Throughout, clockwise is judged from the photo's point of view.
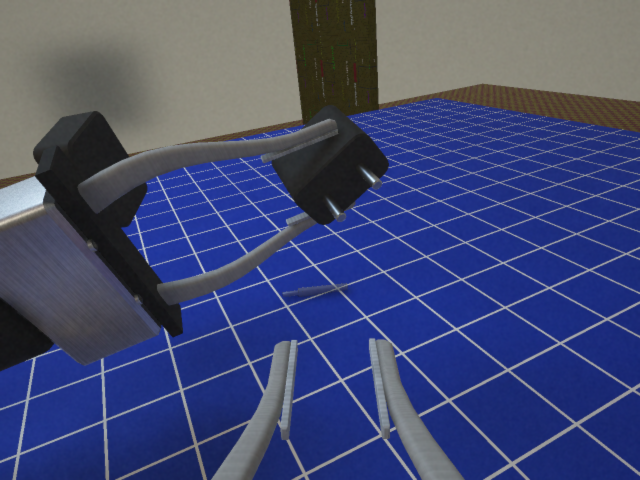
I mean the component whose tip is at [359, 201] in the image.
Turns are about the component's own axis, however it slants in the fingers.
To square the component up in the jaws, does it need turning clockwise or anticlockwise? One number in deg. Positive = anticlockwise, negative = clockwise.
-23
